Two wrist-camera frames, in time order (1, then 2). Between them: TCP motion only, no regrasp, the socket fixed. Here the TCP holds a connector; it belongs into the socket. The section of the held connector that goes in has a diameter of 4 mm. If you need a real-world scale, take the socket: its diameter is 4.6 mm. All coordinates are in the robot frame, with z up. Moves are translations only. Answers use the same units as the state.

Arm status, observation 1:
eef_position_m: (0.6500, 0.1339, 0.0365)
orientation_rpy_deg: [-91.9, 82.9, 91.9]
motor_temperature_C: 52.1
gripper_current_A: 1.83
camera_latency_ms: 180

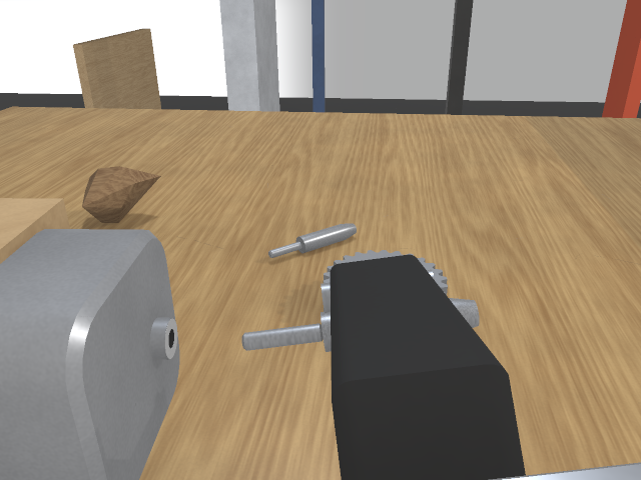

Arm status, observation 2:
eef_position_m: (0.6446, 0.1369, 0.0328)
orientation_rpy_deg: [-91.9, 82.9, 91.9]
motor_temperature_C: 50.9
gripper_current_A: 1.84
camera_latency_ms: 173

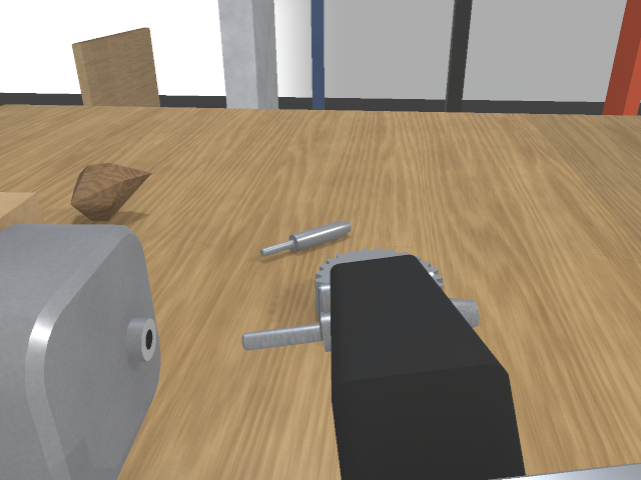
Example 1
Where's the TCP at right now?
(0.6446, 0.1369, 0.0328)
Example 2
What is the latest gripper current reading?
1.84 A
